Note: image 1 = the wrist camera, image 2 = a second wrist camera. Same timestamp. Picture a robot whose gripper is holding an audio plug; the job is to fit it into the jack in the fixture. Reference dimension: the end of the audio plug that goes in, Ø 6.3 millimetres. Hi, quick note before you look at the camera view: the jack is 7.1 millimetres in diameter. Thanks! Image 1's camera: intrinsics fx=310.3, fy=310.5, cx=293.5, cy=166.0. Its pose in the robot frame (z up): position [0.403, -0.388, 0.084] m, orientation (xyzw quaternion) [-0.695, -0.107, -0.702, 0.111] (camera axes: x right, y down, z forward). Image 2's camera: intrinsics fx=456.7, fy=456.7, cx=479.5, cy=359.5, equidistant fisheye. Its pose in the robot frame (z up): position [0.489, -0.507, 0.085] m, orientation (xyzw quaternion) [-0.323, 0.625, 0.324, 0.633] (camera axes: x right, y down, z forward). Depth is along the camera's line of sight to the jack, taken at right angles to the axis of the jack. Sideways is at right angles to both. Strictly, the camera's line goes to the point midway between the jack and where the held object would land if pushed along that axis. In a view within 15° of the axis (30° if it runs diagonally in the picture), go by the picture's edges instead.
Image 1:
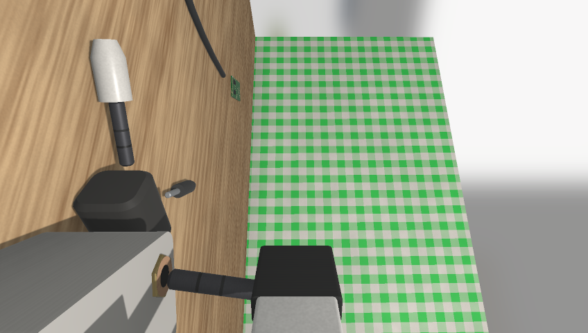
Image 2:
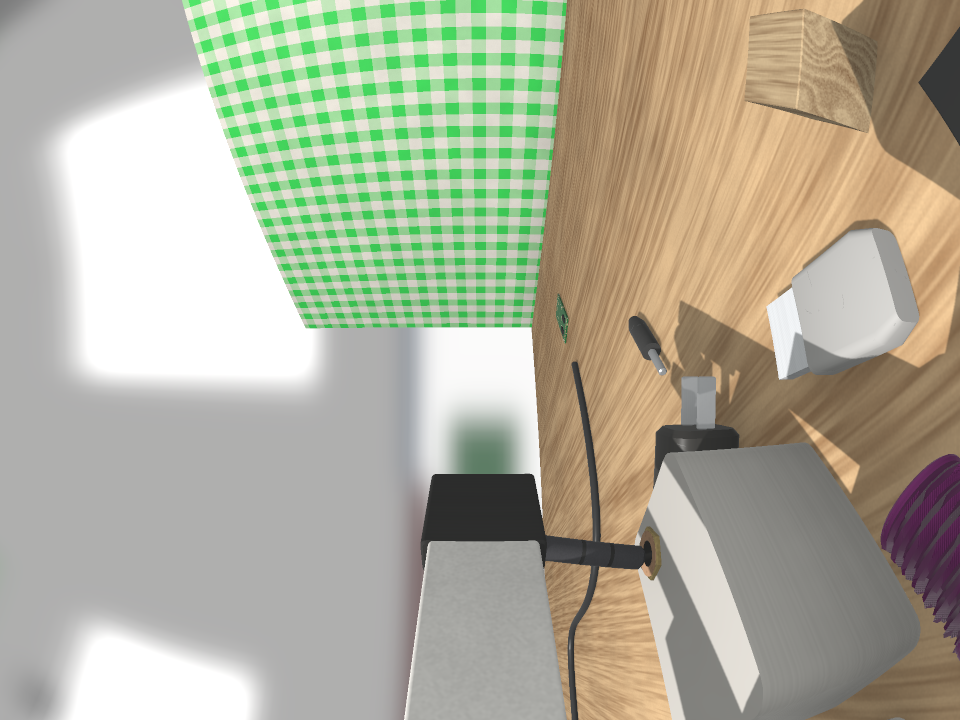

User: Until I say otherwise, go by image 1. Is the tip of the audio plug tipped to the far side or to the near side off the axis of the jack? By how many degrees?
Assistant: Near side, 8°
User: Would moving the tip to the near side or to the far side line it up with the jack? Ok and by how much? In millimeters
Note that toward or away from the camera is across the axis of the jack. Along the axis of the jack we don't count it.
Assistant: Far side, 1.1 mm
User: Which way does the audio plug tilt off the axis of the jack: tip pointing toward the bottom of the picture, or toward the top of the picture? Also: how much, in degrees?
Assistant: Up, 8°
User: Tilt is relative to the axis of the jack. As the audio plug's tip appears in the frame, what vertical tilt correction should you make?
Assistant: Tip tilted down
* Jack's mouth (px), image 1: (164, 275)
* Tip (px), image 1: (169, 278)
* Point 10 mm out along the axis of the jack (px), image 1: (195, 275)
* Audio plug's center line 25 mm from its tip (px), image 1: (247, 288)
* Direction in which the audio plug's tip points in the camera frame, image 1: [-0.98, -0.17, -0.10]
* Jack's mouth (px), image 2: (647, 553)
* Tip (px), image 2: (641, 557)
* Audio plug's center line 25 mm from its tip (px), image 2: (549, 548)
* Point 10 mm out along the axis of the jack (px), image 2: (611, 556)
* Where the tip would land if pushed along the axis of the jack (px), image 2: (648, 557)
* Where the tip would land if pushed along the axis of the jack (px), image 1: (163, 278)
